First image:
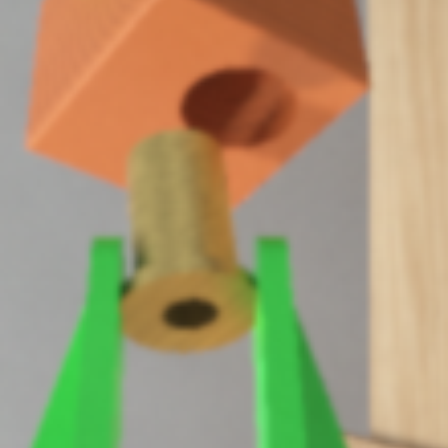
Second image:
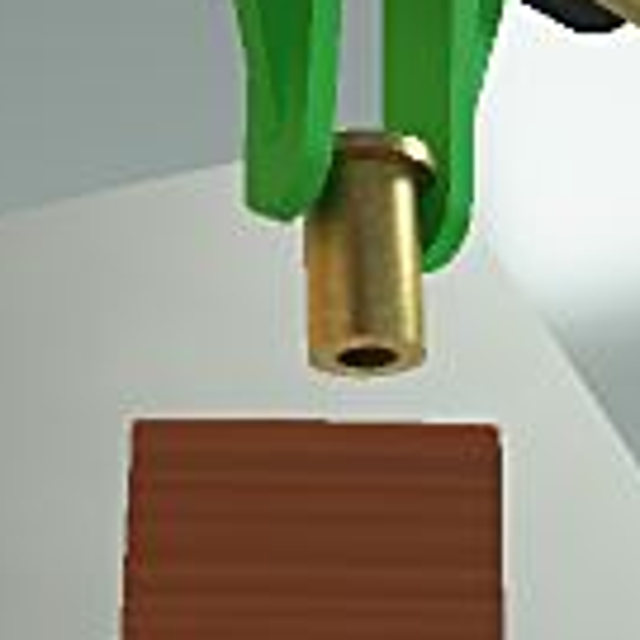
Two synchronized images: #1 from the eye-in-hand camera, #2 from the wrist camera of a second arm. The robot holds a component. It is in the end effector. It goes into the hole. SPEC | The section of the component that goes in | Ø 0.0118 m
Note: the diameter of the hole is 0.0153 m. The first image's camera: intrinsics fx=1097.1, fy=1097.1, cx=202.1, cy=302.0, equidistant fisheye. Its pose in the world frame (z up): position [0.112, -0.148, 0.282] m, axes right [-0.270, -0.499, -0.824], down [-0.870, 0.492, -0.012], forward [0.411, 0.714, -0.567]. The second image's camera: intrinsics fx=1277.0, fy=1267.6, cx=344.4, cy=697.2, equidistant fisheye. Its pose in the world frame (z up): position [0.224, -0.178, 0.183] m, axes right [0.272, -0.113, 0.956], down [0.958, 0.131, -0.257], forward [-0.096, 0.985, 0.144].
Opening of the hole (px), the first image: (239, 109)
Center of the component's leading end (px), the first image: (175, 162)
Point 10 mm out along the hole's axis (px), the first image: (242, 167)
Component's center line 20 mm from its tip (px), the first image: (189, 301)
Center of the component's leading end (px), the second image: (367, 357)
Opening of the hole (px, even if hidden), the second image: (275, 463)
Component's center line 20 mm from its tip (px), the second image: (359, 181)
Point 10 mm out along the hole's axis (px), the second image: (278, 366)
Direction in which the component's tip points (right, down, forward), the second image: [0.04, 0.99, -0.09]
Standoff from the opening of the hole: 11.9 mm
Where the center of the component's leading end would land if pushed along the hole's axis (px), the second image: (366, 471)
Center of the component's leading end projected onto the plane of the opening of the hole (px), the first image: (174, 92)
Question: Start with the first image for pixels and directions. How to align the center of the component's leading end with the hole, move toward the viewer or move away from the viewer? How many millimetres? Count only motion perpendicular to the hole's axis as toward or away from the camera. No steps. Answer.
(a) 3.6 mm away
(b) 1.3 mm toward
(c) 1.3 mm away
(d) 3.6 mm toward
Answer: a
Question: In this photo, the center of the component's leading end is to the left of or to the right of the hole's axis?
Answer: Left
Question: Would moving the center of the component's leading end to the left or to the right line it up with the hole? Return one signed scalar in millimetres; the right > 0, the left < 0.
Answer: 8.1
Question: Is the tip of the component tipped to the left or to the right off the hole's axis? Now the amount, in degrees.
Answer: Left, 4°
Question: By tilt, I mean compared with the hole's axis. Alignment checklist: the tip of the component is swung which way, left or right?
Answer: left
